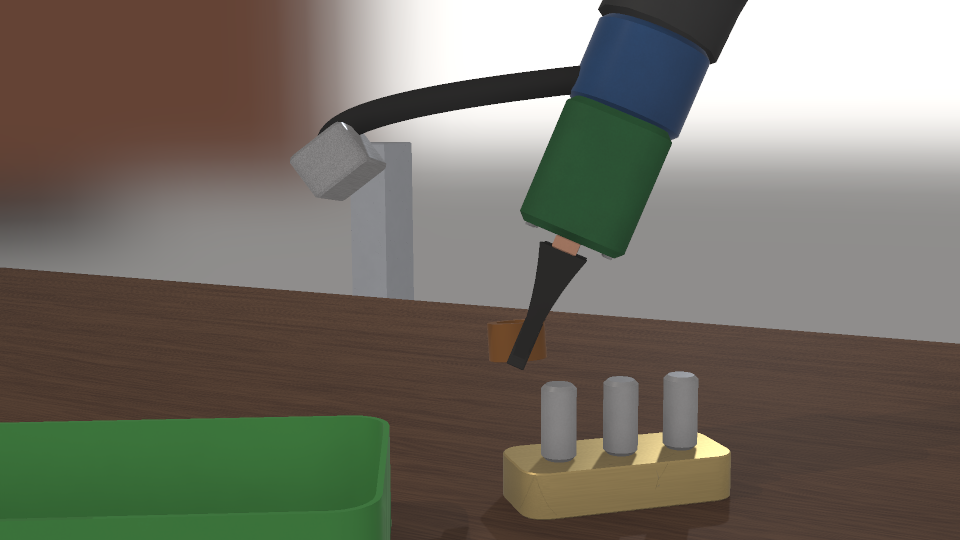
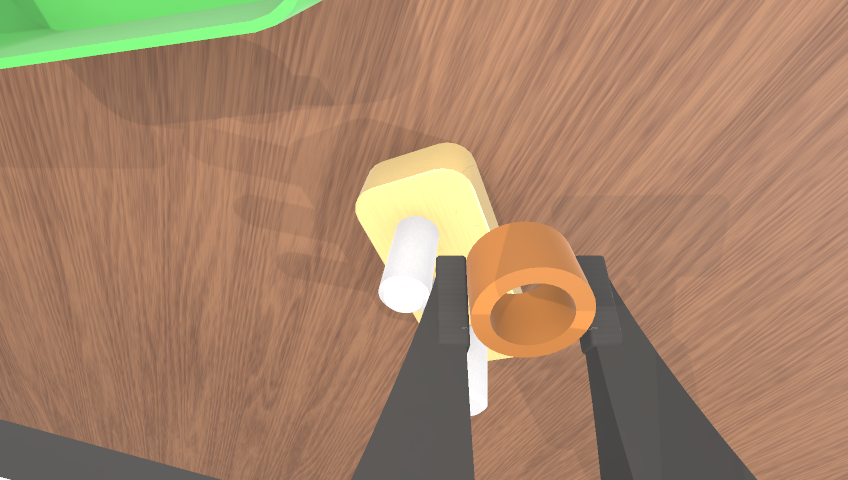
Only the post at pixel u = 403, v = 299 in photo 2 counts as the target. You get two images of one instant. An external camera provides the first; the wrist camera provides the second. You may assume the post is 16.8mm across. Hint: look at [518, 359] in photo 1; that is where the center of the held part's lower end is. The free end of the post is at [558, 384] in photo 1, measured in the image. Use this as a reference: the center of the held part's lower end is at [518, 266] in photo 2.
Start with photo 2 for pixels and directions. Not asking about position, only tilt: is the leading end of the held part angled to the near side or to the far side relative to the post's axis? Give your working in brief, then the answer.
Leading end at [518, 266]
10 mm back along its center line: [525, 290]
If it were straight, that would be at [520, 292]
The difference has a component of 2.0 px to the near side
At about 2.87 px/mm, that's 2.0 / 2.87 = 0.7 mm
Its back end leans asin(0.7 / 10) = 4° that way, so its leading end points to the far side
Answer: Far side
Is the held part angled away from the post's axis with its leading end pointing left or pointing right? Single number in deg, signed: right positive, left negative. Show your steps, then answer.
Leading end at [518, 266]
10 mm back along its center line: [525, 290]
If it were straight, that would be at [520, 292]
The difference has a component of 4.4 px right
At about 4.02 px/mm, that's 4.4 / 4.02 = 1.1 mm
Its back end leans asin(1.1 / 10) = 6° that way, so its leading end points left
Answer: -6
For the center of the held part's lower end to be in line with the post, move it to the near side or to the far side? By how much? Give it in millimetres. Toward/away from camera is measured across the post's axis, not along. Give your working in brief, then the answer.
Photo 2: leading end at [518, 266], post at [403, 299]
Photo 1: leading end at [518, 359], post at [558, 384]
Let g be the gap along the axis, d the offset away from photo 2's camera, and s the offset to the right in photo 2
s ≈ 32.7 mm
In photo 2 it looks -15.1 mm out along the axis: 0.74 g + 0.67 d - 0.11 s = -15.1
In photo 1 it looks -20.5 mm across the axis (right is positive): 1.0 d + 0.04 s = -20.5
Solving: g = 4.2 mm, d = -21.8 mm
Answer: 21.8 mm to the far side
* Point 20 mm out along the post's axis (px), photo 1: [559, 342]
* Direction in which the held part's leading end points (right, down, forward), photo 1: [0.06, 1.00, 0.02]
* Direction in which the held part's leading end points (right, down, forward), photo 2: [0.00, -0.55, 0.84]
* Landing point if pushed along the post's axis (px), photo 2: [517, 255]
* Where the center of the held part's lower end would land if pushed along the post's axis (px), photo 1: [518, 367]
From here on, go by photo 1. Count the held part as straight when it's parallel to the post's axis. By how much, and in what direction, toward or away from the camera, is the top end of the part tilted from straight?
6° away from the camera
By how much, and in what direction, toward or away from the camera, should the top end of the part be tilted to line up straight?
6° toward the camera
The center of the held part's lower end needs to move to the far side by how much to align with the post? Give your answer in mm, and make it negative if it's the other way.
-34.0
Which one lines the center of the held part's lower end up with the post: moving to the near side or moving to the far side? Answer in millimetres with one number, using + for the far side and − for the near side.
-34.0
